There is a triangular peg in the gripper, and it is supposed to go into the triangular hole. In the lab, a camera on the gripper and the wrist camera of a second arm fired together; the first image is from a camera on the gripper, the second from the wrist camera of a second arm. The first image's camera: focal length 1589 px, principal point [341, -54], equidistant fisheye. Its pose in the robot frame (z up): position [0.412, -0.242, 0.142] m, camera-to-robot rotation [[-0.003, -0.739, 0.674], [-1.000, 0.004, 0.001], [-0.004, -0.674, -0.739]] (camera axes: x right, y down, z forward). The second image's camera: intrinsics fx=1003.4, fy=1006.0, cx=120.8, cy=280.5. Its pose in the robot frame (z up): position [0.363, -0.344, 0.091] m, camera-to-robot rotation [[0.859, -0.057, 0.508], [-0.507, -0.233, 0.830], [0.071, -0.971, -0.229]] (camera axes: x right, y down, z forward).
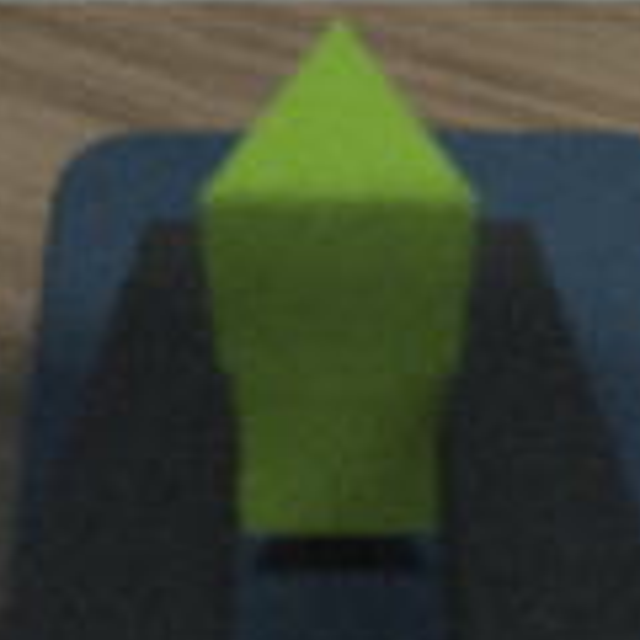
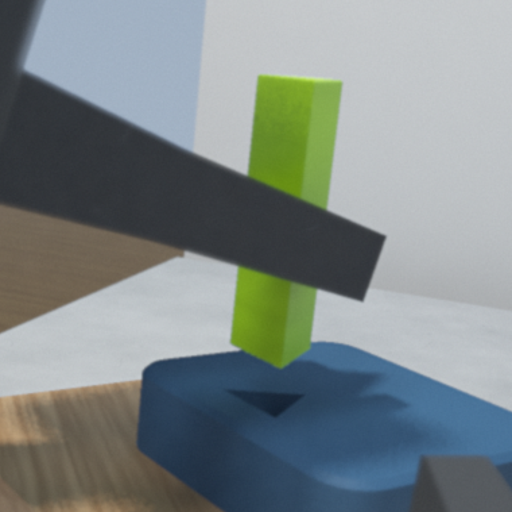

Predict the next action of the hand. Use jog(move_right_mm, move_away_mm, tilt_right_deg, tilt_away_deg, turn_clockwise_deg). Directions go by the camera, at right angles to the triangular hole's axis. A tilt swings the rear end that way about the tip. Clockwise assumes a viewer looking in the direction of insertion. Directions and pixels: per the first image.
jog(0.0, -0.1, 0, 0, 0)
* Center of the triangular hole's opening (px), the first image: [339, 525]
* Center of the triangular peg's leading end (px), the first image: [339, 485]
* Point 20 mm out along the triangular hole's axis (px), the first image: [337, 391]
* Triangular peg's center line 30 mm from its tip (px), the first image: [338, 227]
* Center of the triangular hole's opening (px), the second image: [267, 400]
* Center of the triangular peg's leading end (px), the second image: [273, 354]
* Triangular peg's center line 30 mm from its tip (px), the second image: [298, 136]
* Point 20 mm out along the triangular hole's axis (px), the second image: [283, 260]
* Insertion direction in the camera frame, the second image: [-0.07, 0.97, 0.23]
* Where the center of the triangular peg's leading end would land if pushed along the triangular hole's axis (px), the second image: [268, 400]
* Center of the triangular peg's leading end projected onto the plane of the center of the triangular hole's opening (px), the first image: [339, 524]
